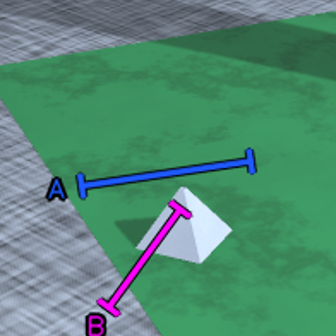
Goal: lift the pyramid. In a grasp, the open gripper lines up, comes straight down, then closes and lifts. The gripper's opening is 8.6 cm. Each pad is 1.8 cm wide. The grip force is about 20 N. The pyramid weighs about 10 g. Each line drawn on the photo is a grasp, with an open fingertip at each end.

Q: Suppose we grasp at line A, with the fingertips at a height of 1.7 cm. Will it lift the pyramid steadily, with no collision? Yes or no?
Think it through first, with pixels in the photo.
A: Open fingertips: (81, 186) and (250, 161)
Way in: clear.
Between the pads: nothing. They close 1.8 cm to the side of it.
Answer: No
